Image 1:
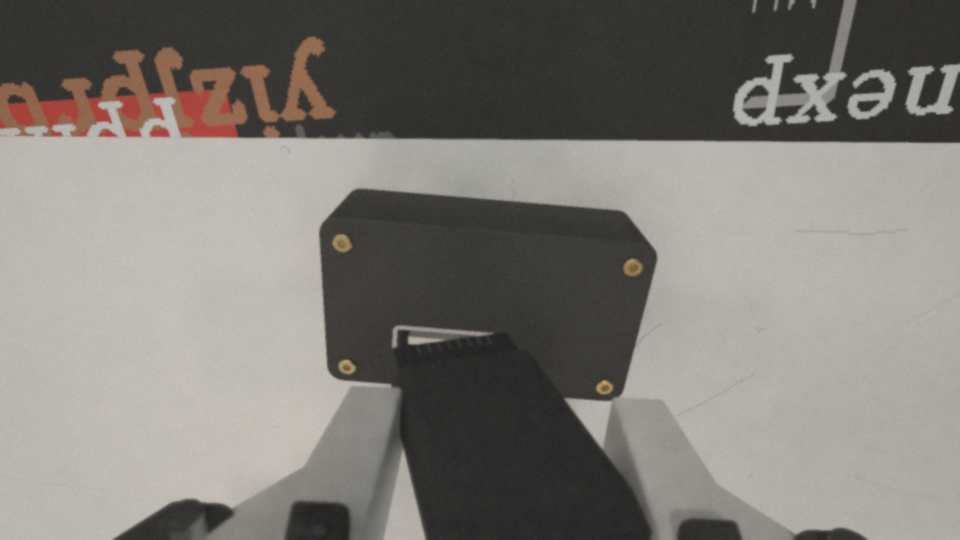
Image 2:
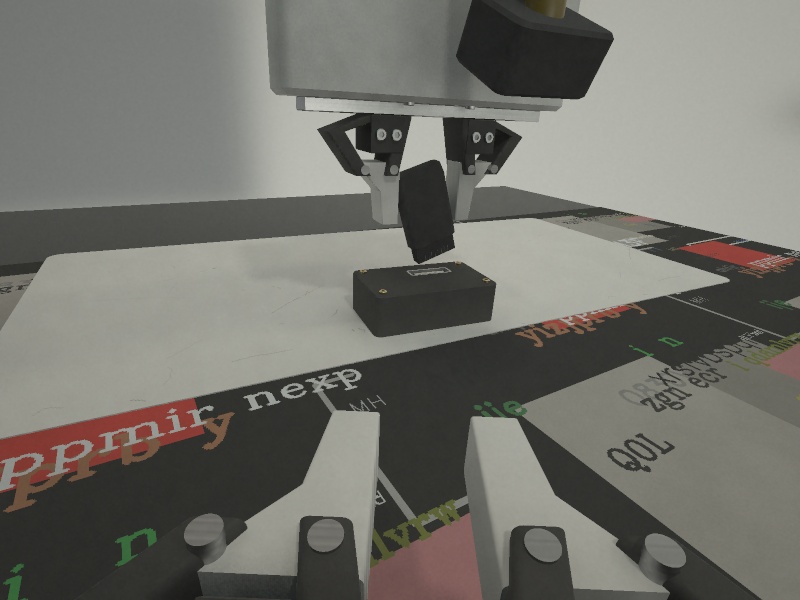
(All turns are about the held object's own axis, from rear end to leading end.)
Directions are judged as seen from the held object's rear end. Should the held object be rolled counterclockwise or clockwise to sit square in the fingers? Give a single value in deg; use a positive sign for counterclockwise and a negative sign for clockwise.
0

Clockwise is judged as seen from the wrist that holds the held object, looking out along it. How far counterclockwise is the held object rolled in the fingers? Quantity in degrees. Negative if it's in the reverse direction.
0
